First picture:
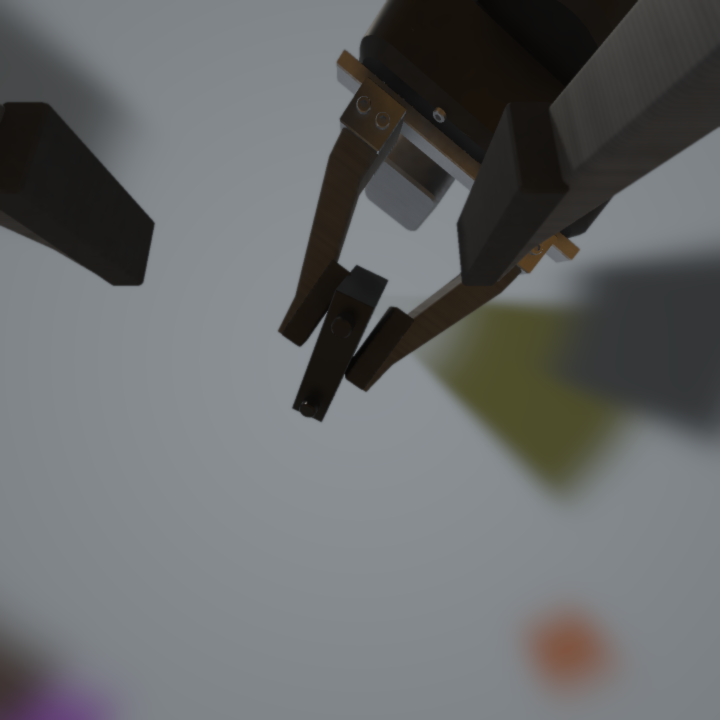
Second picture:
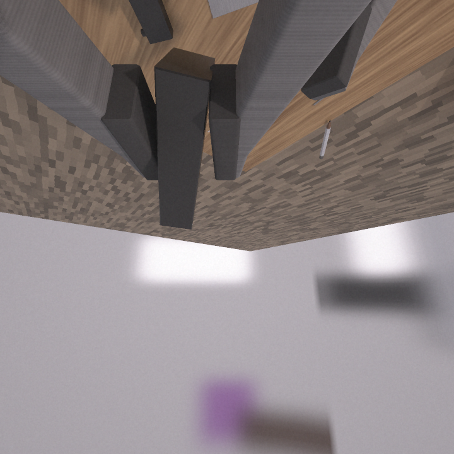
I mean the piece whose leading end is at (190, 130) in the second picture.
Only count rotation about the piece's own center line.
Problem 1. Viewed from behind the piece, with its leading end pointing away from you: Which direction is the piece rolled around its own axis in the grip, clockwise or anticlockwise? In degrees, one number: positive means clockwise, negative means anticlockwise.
12
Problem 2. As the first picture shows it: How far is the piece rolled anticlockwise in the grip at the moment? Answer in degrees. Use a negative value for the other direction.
12
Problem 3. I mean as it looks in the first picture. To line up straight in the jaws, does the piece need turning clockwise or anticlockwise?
Clockwise
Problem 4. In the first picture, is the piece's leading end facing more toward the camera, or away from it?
Toward
